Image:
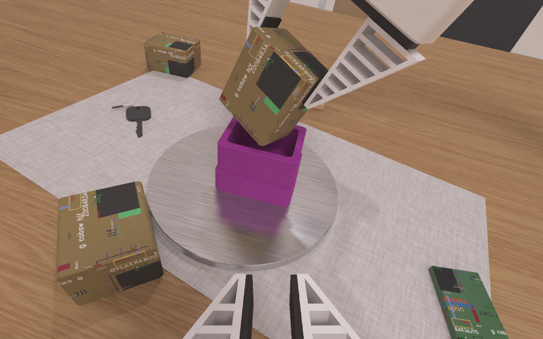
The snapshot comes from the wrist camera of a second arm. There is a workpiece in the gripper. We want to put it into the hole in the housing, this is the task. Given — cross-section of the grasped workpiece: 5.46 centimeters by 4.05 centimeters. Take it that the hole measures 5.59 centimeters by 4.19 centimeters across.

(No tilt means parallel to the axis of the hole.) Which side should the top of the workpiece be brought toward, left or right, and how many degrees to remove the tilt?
Left, 21.1°
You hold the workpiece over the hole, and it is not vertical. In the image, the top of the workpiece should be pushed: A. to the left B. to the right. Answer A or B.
A
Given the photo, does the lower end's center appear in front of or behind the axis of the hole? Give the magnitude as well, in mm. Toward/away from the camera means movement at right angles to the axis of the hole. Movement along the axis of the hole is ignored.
Behind, 2.3 mm
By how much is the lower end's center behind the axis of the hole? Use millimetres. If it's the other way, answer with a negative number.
2.3
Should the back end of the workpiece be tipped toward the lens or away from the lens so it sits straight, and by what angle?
Away from the lens, 3.5°
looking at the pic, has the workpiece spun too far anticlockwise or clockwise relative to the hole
clockwise
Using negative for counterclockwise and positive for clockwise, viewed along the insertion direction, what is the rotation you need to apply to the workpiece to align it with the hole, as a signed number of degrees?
-28.3°
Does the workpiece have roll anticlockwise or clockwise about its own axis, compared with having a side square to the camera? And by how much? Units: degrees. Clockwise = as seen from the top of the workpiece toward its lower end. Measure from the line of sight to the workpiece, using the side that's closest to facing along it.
Clockwise, 25.6°
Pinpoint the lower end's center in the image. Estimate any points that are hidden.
x=254, y=117
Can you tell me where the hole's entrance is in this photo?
x=264, y=135
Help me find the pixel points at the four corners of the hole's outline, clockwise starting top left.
x=241, y=115, x=299, y=129, x=292, y=157, x=225, y=141
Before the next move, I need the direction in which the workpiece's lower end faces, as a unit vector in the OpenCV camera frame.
[-0.48, 0.59, 0.65]
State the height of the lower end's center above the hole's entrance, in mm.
15.1 mm
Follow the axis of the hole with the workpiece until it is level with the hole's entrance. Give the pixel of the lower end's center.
x=253, y=132
